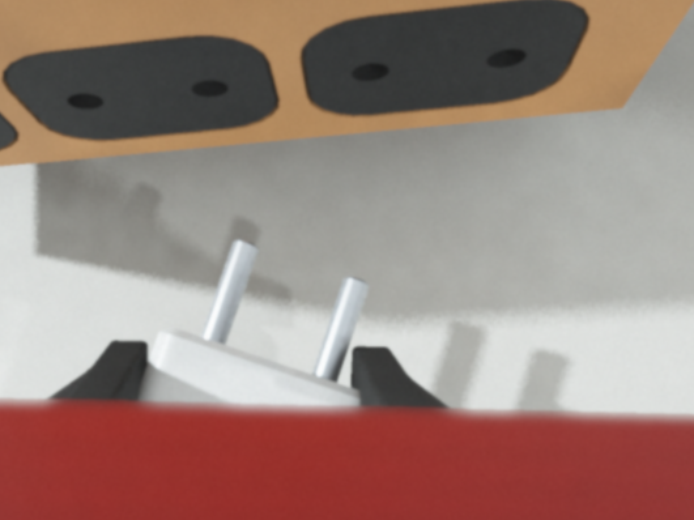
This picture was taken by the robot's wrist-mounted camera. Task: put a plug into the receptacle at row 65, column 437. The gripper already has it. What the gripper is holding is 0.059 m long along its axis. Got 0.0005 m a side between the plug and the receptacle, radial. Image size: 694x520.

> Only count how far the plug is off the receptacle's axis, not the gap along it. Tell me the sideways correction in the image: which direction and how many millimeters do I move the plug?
Right, 22.2 mm

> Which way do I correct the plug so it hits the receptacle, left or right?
right

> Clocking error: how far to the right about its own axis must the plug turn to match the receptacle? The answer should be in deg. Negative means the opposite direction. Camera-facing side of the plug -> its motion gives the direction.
-8

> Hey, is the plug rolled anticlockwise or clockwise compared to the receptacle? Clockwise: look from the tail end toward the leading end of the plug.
Clockwise

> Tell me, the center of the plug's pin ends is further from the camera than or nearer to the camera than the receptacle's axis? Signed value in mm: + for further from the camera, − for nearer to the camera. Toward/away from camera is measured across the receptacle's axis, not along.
18.8

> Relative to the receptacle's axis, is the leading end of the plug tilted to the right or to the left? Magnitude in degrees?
21 degrees right

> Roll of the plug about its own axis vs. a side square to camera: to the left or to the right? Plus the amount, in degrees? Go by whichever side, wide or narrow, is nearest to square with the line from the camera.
1 degree left

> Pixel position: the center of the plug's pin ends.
(302, 261)

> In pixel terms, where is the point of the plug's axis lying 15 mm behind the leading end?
(272, 347)

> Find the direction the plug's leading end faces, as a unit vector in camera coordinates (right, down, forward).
[0.32, -0.94, 0.10]

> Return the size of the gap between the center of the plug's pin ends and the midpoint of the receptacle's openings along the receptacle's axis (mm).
22.2

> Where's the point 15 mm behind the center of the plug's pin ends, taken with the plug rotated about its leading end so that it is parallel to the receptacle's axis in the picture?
(306, 352)

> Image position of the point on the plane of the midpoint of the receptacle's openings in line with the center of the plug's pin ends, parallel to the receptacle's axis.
(295, 132)
